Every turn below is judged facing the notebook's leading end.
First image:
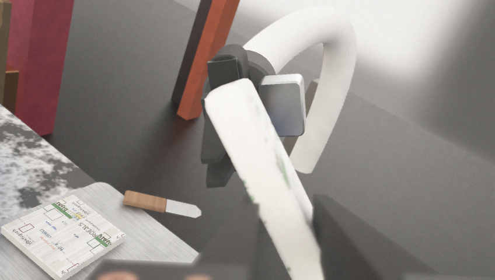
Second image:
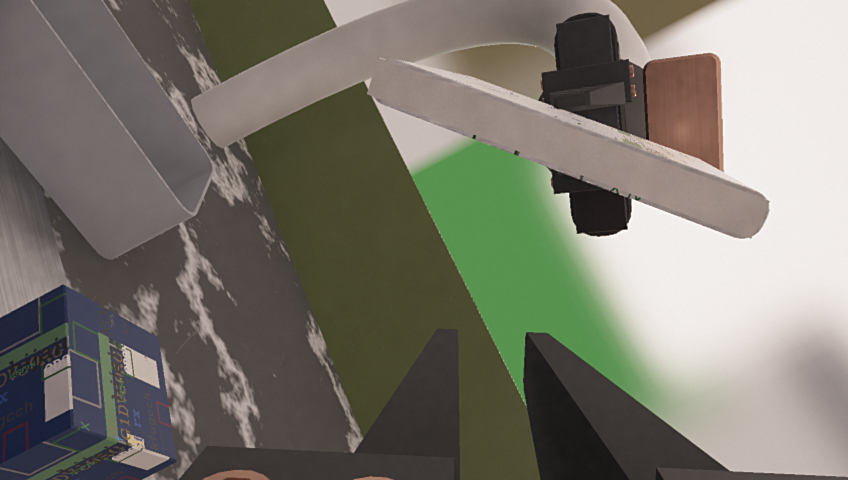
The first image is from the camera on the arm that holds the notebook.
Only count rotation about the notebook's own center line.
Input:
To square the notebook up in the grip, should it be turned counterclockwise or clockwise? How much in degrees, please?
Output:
28° counterclockwise
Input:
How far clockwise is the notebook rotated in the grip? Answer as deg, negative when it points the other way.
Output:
28
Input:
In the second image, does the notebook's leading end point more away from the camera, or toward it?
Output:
Toward
